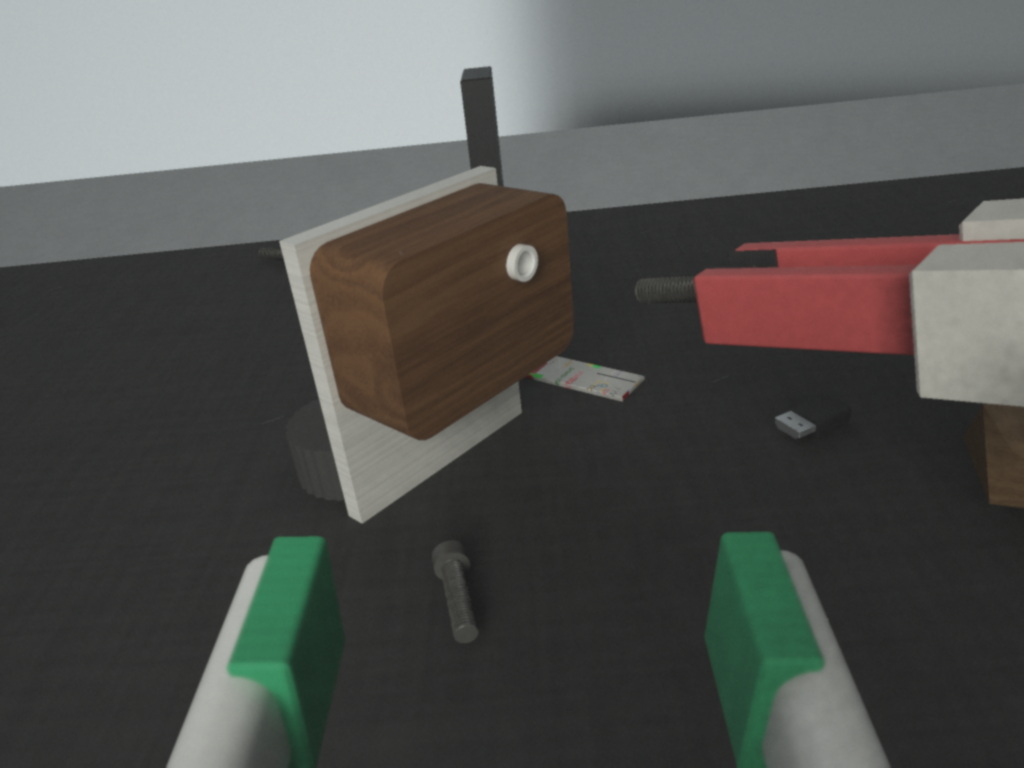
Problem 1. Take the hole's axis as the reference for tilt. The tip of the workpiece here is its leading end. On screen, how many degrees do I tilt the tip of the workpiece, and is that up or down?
12°, up

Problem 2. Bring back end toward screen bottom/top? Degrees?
Toward screen bottom, 12°

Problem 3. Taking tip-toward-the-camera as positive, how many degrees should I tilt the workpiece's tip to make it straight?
5 degrees
